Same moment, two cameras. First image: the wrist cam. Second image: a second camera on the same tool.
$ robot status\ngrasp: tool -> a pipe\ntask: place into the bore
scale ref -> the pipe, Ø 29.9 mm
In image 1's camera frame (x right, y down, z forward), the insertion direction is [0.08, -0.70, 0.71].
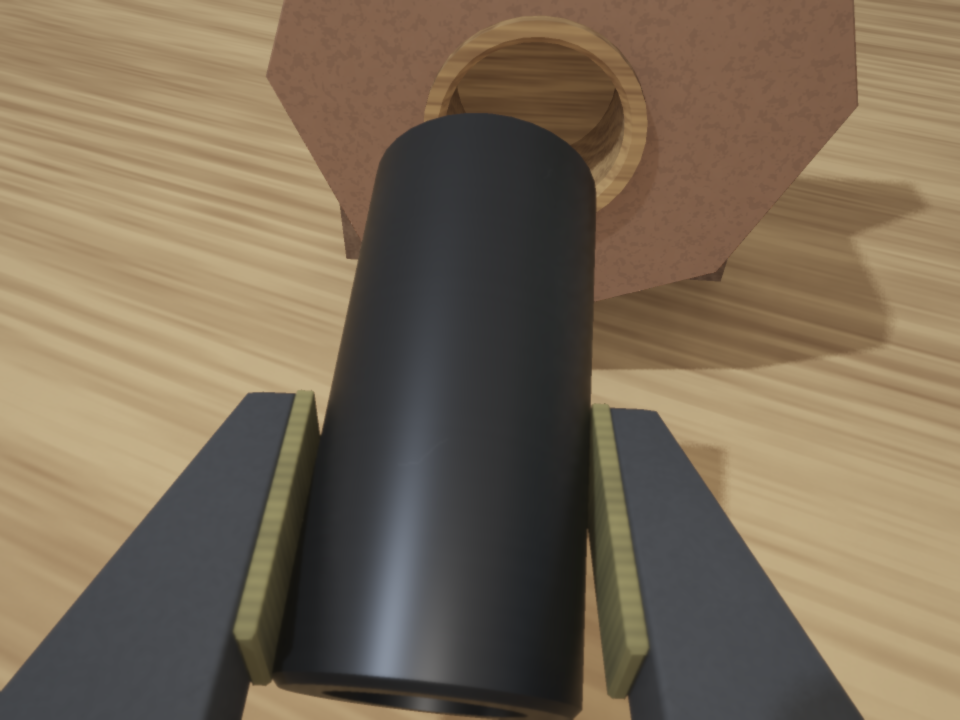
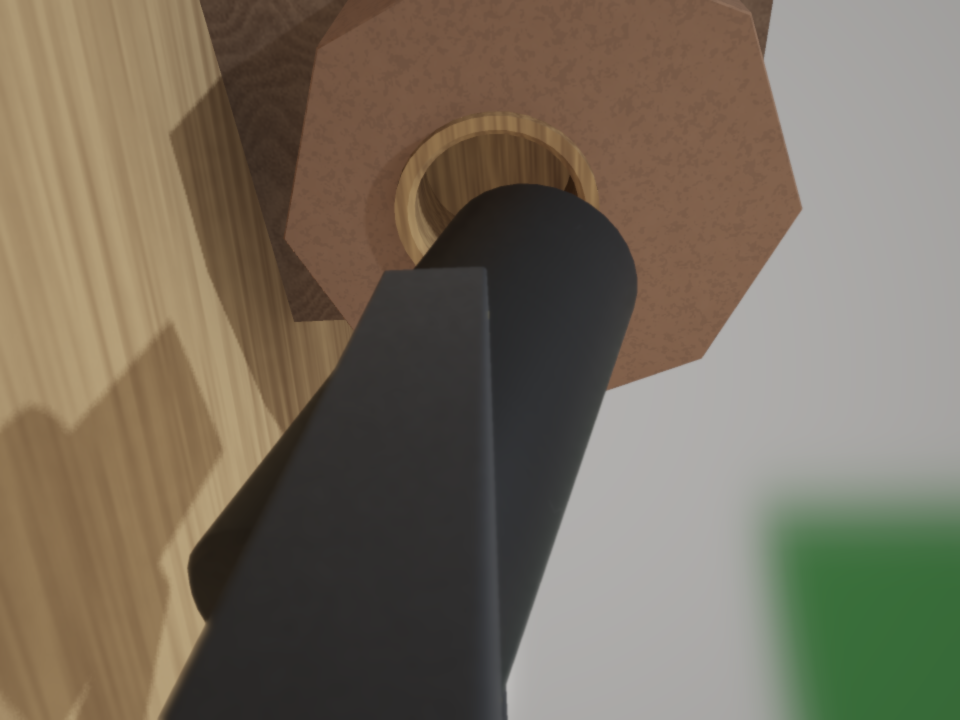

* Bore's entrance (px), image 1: (533, 136)
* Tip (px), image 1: (485, 198)
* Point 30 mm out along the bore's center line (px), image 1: (530, 234)
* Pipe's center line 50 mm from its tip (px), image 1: (441, 567)
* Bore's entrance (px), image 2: (496, 216)
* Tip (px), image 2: (535, 278)
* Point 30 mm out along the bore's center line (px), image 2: (493, 308)
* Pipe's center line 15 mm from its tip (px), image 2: (504, 336)
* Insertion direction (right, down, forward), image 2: [0.04, -0.64, 0.77]
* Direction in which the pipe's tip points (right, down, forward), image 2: [0.34, -0.60, 0.72]
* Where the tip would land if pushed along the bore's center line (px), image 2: (531, 182)
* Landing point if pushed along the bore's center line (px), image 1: (497, 96)
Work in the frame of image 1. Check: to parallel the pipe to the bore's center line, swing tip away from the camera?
Yes
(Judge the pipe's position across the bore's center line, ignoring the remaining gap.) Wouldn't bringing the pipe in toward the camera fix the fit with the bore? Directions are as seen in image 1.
No
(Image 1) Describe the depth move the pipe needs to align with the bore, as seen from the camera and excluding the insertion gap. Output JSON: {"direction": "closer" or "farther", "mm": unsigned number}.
{"direction": "farther", "mm": 6.7}
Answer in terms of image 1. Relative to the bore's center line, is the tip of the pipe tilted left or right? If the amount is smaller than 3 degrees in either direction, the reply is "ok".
ok
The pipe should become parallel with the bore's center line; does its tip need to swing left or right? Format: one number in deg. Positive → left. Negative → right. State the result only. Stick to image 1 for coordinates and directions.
1
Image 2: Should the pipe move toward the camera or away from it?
away
